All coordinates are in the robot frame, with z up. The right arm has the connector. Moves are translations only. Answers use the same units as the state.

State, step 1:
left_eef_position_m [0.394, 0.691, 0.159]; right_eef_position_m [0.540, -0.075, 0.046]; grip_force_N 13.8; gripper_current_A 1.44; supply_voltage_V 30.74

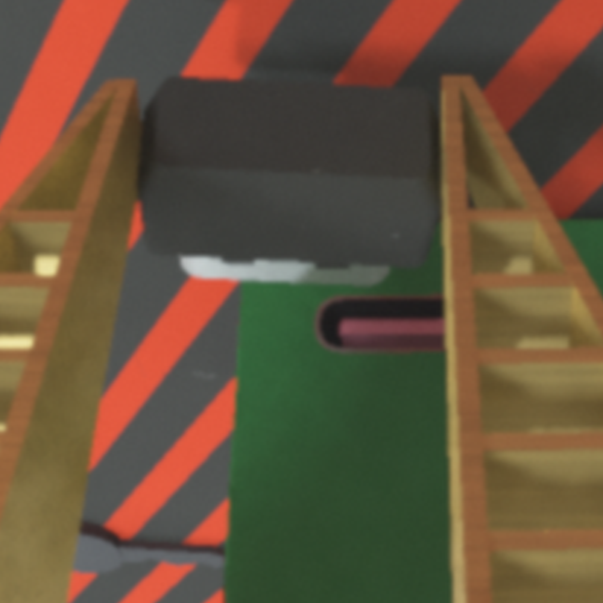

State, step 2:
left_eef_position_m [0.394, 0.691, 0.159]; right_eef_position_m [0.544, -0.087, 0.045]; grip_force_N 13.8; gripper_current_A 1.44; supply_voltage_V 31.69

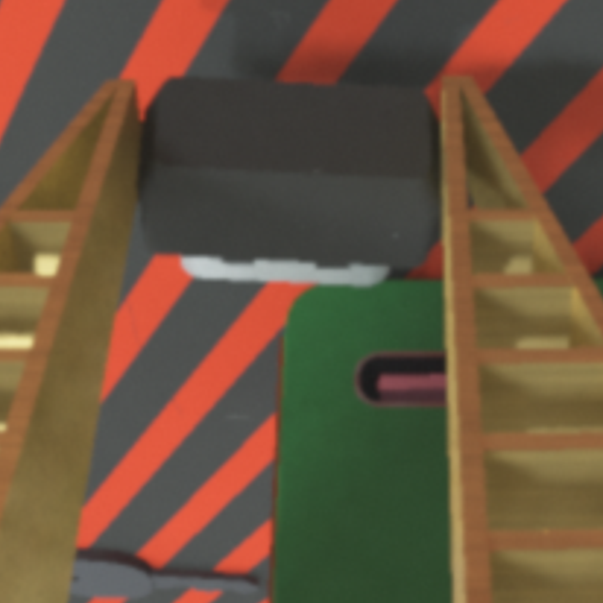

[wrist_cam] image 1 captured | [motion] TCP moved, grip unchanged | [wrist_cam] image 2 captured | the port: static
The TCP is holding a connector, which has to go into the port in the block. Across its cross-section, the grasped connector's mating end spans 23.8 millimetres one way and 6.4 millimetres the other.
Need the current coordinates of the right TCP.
[0.544, -0.087, 0.045]
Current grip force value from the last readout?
13.8 N
